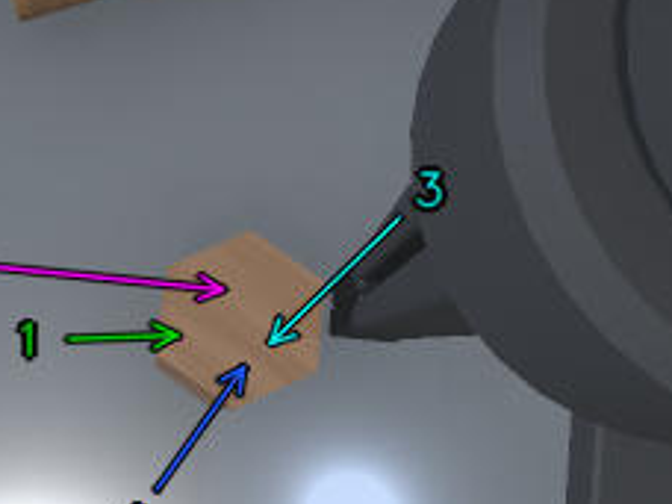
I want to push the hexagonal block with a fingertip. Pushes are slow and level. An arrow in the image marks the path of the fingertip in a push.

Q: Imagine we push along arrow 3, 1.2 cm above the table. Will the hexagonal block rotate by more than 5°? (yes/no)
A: yes
